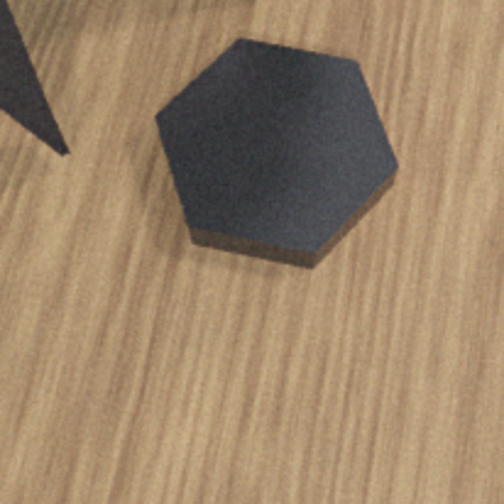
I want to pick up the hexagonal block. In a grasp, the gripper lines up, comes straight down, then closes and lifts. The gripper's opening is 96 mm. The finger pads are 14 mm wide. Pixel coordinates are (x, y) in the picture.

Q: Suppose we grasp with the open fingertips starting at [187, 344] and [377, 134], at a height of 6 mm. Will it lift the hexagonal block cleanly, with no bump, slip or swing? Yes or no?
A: No
